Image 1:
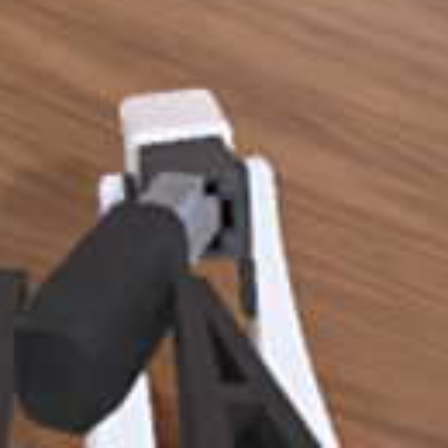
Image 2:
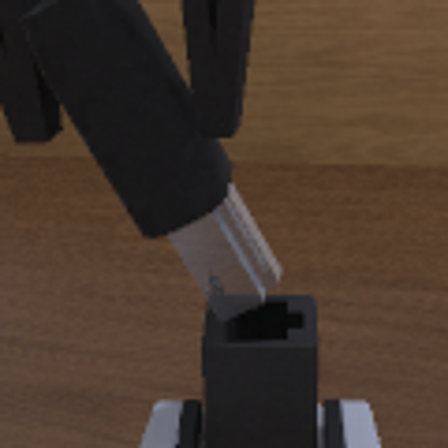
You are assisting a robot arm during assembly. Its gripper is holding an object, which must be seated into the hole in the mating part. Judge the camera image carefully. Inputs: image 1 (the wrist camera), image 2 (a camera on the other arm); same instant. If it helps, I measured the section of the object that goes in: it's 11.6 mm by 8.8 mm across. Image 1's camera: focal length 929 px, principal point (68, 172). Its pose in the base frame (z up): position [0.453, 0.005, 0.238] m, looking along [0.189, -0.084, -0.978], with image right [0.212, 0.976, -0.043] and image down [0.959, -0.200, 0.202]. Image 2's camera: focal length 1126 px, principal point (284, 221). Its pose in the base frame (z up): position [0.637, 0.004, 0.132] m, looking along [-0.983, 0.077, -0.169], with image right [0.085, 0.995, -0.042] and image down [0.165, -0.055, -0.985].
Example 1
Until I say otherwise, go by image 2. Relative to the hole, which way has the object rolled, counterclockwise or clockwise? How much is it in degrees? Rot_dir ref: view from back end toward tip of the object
1 degree clockwise
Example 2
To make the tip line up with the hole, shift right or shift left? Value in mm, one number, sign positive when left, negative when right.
-2.0
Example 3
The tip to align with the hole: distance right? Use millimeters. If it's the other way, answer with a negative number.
2.0
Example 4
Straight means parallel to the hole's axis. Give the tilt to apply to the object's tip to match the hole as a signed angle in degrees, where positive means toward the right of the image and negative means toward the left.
-28°
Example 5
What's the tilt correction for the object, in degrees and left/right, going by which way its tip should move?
28° left
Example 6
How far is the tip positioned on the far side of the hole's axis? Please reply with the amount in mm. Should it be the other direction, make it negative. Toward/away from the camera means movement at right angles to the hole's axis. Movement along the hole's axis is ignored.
3.3
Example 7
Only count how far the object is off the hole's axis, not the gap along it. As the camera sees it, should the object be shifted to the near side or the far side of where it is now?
the near side
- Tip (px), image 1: (184, 207)
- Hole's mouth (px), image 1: (198, 218)
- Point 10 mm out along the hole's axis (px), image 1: (208, 247)
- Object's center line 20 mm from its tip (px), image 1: (136, 271)
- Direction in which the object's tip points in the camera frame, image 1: [0.44, -0.42, 0.80]
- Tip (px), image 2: (245, 294)
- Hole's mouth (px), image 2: (261, 319)
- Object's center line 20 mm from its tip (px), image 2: (171, 170)
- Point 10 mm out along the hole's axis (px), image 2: (260, 249)
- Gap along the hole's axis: 2.2 mm
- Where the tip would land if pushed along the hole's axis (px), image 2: (245, 309)
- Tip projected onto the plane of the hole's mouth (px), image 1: (183, 201)
